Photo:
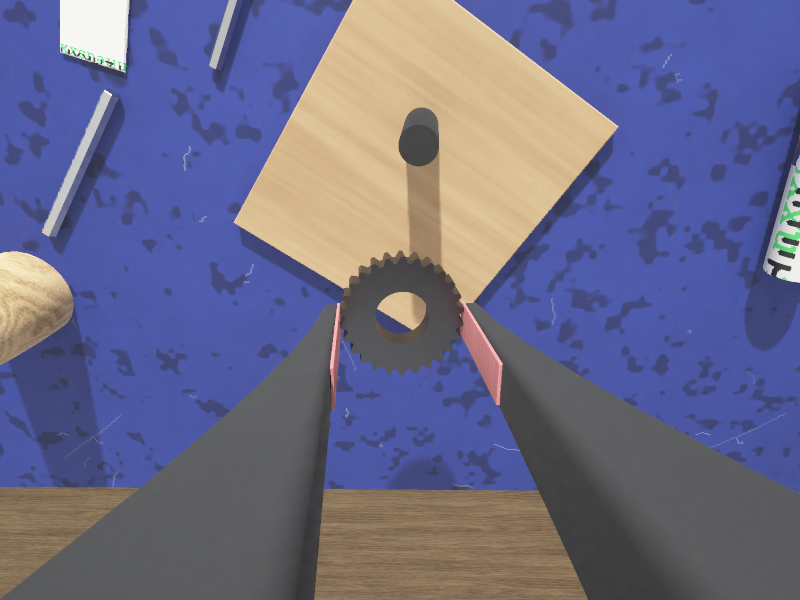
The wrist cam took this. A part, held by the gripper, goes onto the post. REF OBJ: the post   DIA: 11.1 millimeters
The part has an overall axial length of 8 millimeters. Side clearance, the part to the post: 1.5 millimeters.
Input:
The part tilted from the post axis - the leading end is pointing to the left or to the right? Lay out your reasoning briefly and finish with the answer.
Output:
Leading end at (400, 308)
10 mm back along its center line: (403, 321)
If it were straight, that would be at (397, 327)
The difference has a component of 4.4 px to the right
At about 3.94 px/mm, that's 4.4 / 3.94 = 1.1 mm
Its tail end leans asin(1.1 / 10) = 6° that way, so its leading end points to the left
=> left

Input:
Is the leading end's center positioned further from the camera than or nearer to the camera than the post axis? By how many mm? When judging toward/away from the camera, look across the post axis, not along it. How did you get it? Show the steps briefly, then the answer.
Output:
Leading end at (400, 308), post at (418, 145)
Gap along the axis ≈ 20.7 mm
Pushed straight on, it lands at (404, 277)
Its miss has a component of 131.6 px further from the camera
Scale that way ≈ 3.33 px/mm
Offset = 131.6 / 3.33 = 39.5 mm
=> further, 39.5 mm

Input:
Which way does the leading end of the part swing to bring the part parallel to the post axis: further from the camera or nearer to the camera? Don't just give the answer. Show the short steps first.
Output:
Leading end at (400, 308)
10 mm back along its center line: (403, 321)
If it were straight, that would be at (397, 327)
The difference has a component of 6.2 px nearer to the camera
At about 3.42 px/mm, that's 6.2 / 3.42 = 1.8 mm
Its tail end leans asin(1.8 / 10) = 10° that way, so its leading end points further from the camera
=> nearer
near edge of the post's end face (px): (421, 124)
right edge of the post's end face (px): (439, 148)
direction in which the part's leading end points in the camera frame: [-0.08, -0.29, 0.95]
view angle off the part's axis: 19 deg
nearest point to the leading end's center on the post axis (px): (416, 163)
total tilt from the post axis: 12 deg
